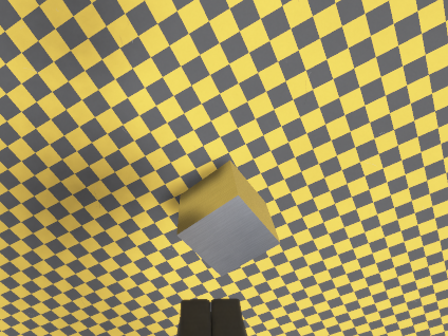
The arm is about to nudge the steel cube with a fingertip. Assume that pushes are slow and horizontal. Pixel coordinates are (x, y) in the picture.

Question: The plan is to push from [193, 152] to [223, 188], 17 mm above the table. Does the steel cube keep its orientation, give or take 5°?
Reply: No.
